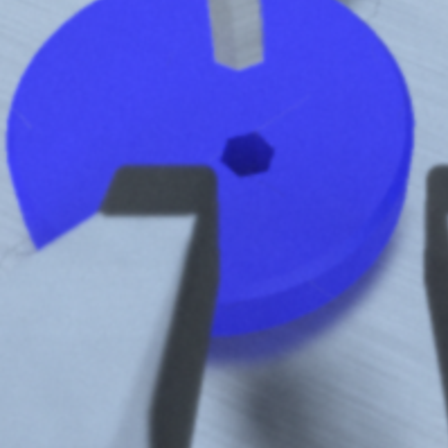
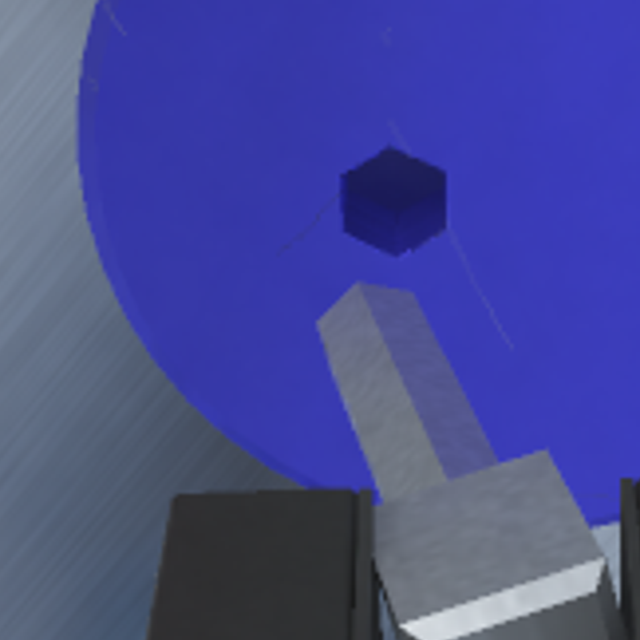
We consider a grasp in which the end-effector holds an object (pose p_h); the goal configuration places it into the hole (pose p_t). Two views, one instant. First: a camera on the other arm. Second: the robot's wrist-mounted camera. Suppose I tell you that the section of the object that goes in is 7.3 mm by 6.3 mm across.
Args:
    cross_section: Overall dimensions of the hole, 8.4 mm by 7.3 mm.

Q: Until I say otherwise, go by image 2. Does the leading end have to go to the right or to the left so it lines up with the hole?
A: right
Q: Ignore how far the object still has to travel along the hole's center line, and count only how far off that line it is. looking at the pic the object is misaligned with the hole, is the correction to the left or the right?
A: to the right
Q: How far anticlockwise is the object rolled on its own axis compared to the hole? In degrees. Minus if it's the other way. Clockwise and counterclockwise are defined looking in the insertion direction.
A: +12.4
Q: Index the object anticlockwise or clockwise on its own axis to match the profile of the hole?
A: clockwise
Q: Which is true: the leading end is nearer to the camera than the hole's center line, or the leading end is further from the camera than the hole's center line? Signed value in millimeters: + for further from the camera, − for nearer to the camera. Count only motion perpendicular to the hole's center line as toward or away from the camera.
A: -0.7
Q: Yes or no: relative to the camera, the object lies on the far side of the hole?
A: No
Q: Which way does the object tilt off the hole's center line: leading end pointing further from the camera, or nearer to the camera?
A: further
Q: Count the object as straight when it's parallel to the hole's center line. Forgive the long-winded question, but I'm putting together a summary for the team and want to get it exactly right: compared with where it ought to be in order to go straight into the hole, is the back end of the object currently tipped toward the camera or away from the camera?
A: Toward
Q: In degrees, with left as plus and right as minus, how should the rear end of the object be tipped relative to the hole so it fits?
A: +10.7°
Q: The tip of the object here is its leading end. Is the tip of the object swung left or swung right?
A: It's swung left.
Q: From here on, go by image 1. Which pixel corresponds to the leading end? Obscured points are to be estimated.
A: (240, 52)
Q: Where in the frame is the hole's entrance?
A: (247, 154)
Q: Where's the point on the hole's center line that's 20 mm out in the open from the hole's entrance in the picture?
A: (245, 71)
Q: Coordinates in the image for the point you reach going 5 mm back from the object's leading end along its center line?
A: (237, 22)
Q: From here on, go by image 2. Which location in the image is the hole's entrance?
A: (393, 203)
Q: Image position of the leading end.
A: (372, 333)
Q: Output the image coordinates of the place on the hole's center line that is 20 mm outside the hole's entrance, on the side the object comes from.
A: (388, 311)
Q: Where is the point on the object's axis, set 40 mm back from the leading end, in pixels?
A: (507, 633)
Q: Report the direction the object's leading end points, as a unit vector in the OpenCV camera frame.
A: [-0.17, -0.32, 0.93]
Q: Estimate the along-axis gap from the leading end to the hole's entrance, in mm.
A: 25.4 mm
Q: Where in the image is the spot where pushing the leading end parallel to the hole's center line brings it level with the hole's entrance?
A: (380, 193)
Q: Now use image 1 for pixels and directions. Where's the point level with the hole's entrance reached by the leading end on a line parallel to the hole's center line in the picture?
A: (244, 160)
